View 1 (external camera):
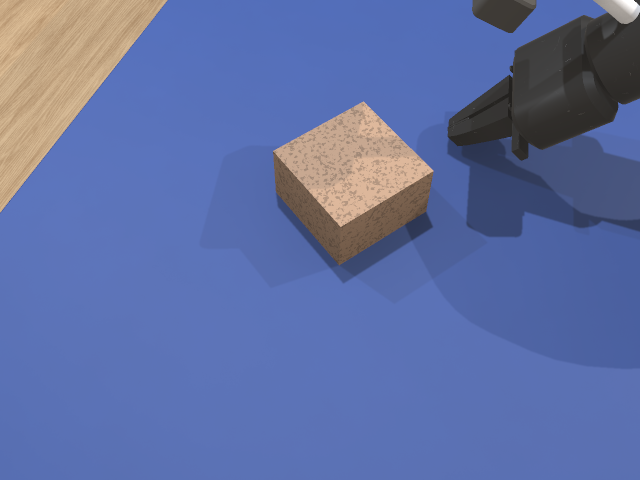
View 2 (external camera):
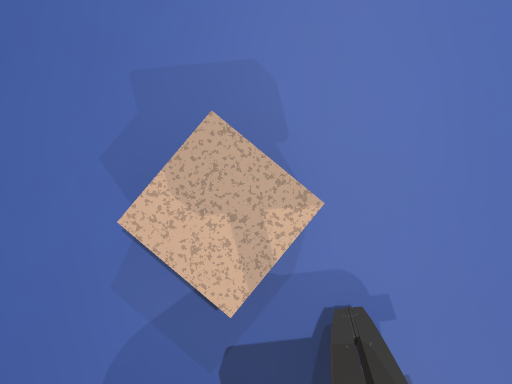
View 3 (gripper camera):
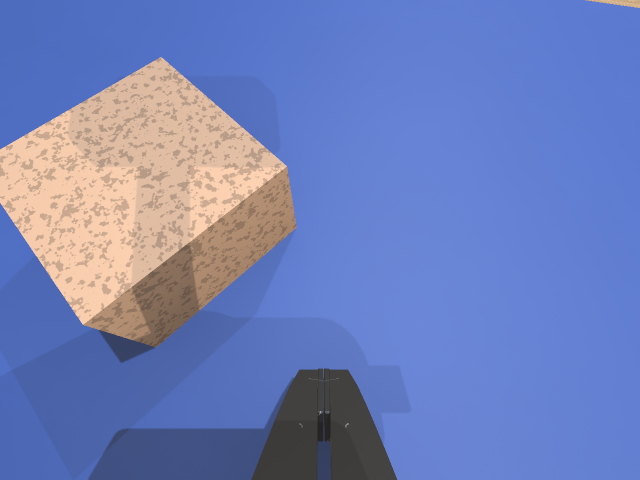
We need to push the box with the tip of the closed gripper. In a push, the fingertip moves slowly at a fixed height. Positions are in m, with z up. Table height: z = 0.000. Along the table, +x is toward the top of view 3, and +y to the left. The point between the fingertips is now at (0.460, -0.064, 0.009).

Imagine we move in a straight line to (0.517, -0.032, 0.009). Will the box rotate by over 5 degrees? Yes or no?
Yes
